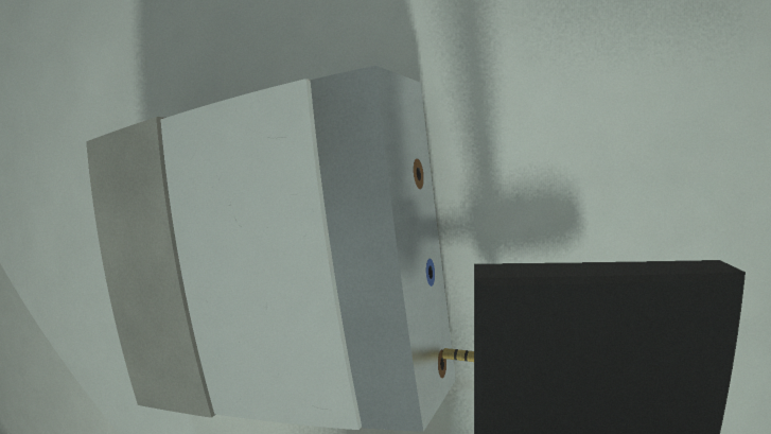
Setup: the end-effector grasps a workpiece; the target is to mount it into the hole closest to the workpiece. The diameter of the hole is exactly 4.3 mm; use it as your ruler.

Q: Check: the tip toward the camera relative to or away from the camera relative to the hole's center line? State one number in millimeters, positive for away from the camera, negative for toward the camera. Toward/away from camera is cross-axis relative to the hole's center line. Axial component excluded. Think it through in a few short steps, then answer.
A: Tip at (443, 353), hole at (442, 363)
Gap along the axis ≈ 0.3 mm
Pushed straight in, it lands at (442, 353)
Its miss has a component of 0.1 px away from the camera
Scale that way ≈ 0.93 px/mm
Offset = 0.1 / 0.93 = 0.1 mm
=> 0.1
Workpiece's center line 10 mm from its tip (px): (472, 356)
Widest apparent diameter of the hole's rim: 13 px
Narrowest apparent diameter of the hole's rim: 4 px
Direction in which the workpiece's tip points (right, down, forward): [-0.95, -0.05, 0.32]
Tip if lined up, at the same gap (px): (443, 363)
